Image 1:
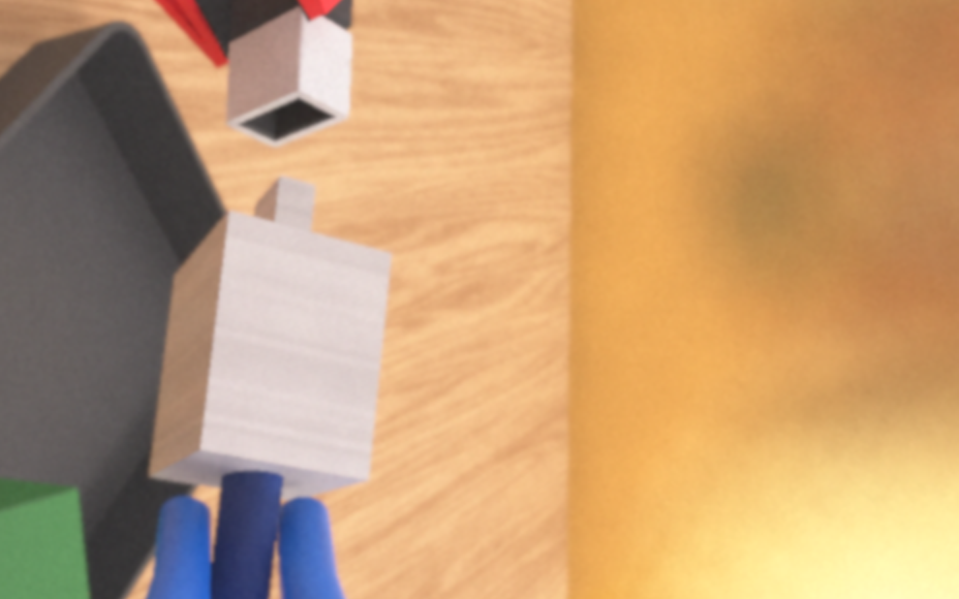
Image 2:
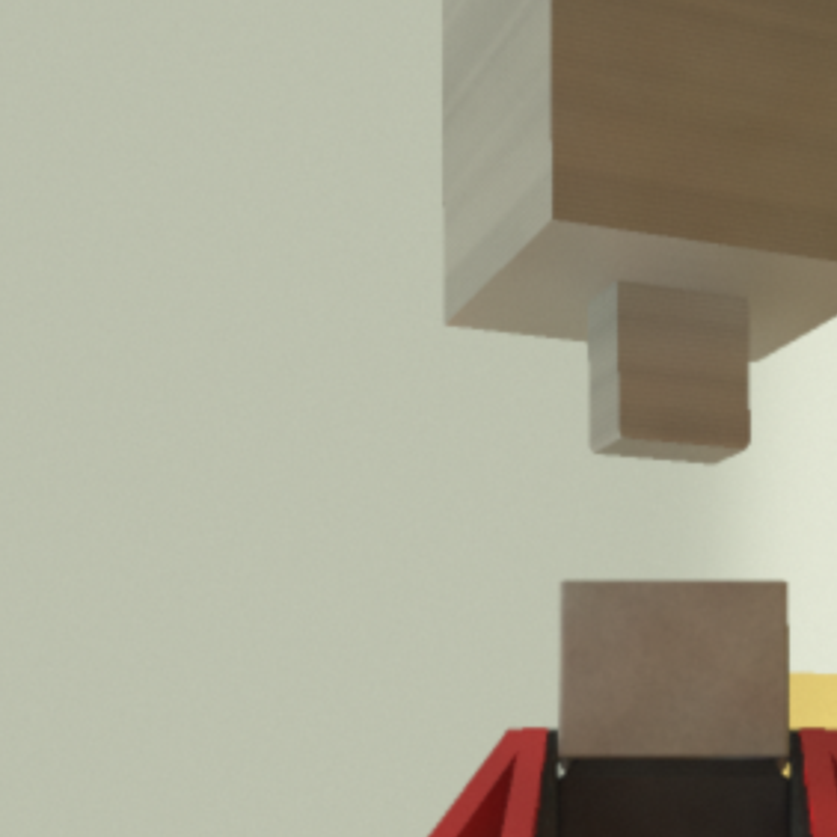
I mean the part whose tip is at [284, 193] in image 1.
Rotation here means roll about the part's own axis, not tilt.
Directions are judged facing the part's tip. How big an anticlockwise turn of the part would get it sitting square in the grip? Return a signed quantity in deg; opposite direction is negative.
-19
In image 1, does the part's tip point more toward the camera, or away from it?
away
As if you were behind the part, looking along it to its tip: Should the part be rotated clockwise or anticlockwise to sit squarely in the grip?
anticlockwise
